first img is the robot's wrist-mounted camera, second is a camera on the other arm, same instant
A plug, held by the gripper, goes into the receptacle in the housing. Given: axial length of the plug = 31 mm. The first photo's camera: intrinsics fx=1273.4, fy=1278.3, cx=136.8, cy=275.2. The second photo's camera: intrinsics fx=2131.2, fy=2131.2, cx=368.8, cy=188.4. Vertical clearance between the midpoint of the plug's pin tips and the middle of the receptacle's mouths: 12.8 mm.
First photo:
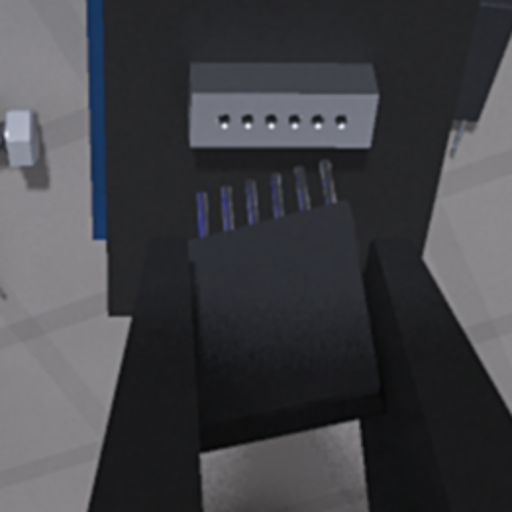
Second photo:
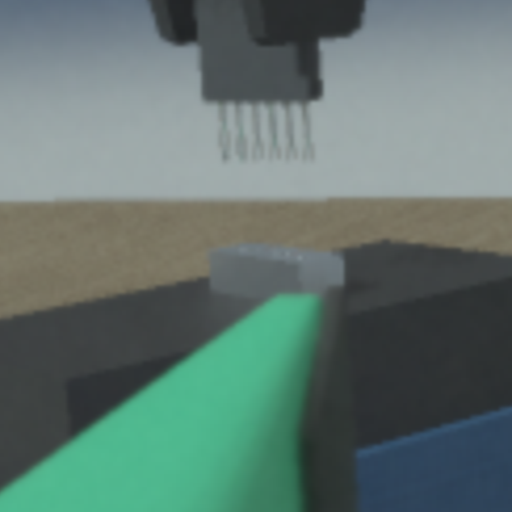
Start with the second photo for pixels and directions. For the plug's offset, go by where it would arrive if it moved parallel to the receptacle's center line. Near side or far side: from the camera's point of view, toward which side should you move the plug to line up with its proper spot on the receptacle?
Far side

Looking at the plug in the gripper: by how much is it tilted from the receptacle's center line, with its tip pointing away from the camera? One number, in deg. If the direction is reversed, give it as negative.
0

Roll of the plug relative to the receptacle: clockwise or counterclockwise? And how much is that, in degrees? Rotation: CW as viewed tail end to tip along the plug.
20 degrees counterclockwise

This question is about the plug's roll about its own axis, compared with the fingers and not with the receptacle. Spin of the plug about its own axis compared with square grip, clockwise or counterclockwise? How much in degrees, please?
20 degrees counterclockwise
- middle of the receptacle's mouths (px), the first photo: (282, 120)
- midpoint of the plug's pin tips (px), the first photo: (262, 179)
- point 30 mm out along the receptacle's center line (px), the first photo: (308, 322)
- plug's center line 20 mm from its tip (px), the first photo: (277, 326)
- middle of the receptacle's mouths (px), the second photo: (274, 252)
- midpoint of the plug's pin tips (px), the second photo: (267, 160)
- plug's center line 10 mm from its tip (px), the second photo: (261, 83)
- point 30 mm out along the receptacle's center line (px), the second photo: (257, 26)
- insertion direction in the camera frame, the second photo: [0.07, 0.99, 0.13]
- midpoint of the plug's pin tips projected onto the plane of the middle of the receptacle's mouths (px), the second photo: (274, 257)
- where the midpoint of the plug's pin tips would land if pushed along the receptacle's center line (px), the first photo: (254, 102)

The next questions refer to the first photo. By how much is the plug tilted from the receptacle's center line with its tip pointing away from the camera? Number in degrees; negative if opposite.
0
